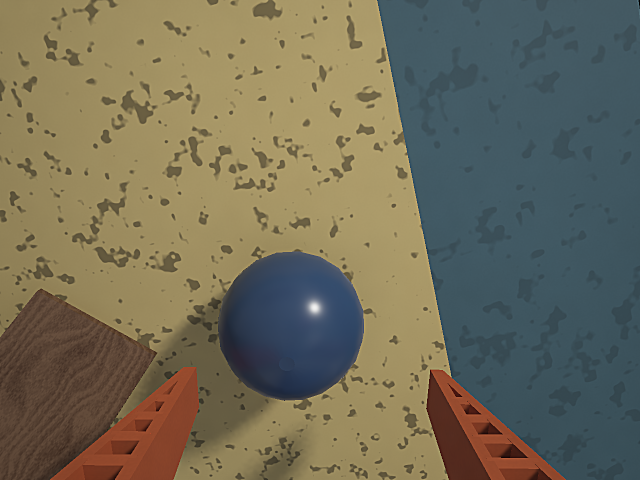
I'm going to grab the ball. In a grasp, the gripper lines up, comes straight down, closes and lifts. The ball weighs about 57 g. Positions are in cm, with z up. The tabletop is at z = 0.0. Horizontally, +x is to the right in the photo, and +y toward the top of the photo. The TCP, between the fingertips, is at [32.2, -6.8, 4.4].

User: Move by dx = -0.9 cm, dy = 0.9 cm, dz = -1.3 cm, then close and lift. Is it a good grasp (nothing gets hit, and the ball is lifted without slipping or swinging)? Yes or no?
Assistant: Yes

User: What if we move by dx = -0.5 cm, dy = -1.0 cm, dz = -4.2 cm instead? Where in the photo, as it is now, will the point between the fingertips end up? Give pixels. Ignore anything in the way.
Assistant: [303, 350]

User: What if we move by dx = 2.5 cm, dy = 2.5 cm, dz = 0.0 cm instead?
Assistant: [384, 327]

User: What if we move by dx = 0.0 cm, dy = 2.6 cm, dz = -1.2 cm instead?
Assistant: [314, 310]

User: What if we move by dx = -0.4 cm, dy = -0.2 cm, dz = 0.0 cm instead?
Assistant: [301, 393]

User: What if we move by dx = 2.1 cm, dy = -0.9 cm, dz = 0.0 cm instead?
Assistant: [369, 408]

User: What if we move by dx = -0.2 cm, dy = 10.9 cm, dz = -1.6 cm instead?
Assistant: [305, 75]
